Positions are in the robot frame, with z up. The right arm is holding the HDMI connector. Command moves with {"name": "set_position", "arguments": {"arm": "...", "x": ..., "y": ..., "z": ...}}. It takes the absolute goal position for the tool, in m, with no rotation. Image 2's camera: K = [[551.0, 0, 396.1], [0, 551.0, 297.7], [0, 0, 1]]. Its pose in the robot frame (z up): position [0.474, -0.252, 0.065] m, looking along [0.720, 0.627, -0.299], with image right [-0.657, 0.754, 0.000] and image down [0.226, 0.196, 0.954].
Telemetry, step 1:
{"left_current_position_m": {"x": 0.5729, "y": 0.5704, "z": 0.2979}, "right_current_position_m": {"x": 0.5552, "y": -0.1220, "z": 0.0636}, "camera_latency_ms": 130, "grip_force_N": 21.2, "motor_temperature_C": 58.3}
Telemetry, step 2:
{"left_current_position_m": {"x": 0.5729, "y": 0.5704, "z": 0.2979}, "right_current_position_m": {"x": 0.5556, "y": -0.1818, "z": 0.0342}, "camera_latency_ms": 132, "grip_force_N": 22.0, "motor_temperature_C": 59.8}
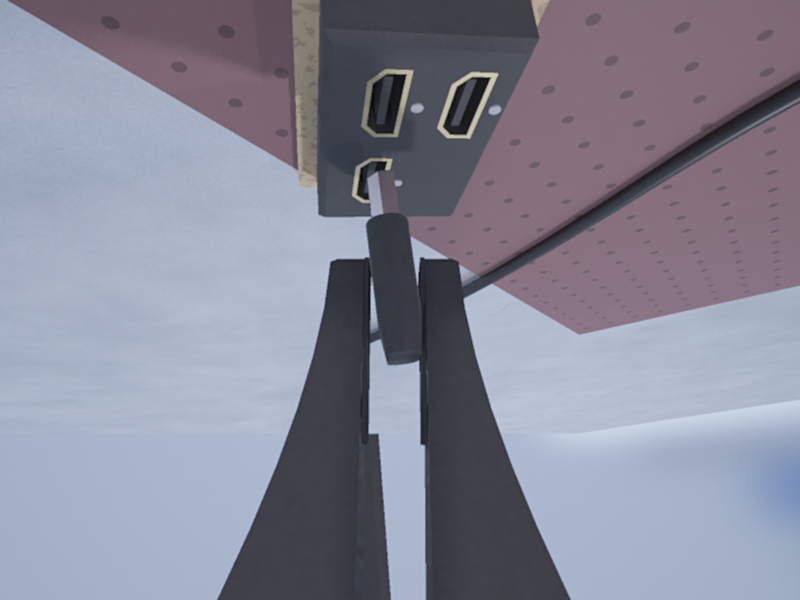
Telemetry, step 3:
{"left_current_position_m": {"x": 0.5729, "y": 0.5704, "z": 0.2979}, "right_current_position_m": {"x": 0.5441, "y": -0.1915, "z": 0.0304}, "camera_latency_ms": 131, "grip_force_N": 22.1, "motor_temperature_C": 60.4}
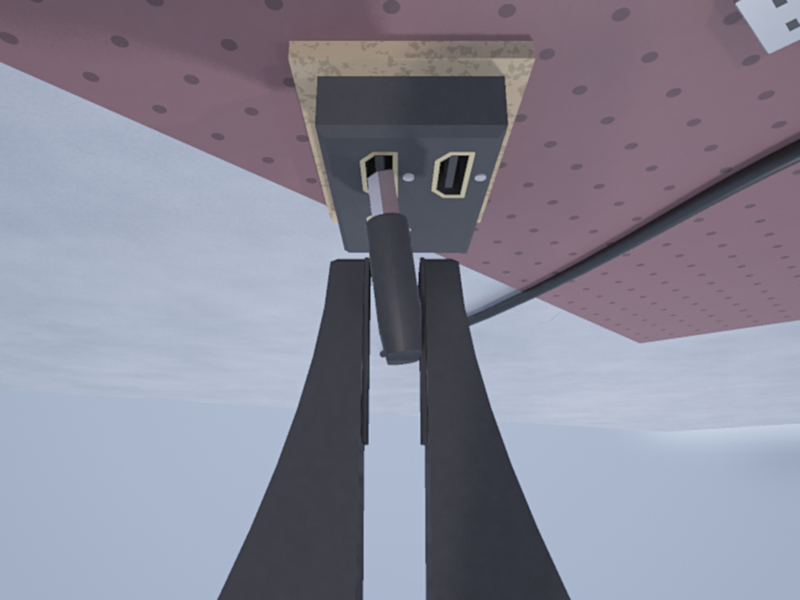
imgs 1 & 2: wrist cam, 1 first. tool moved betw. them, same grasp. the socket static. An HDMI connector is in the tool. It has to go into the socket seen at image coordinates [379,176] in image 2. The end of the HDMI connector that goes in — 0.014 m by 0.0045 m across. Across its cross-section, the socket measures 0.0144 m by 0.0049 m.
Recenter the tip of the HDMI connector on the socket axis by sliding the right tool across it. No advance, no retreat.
{"name": "set_position", "arguments": {"arm": "right", "x": 0.5437, "y": -0.1921, "z": 0.0304}}
